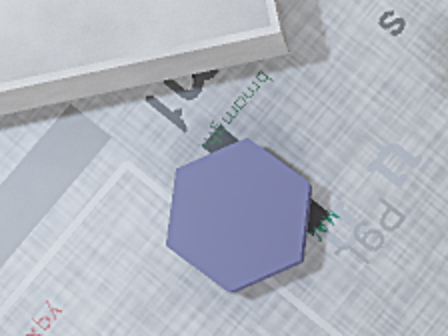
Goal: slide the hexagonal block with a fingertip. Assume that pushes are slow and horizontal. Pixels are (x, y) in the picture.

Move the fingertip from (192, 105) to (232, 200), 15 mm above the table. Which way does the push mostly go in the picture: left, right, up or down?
down

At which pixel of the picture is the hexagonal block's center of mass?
(240, 216)

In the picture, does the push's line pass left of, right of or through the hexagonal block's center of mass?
Through it

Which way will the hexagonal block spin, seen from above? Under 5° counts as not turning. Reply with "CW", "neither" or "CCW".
neither
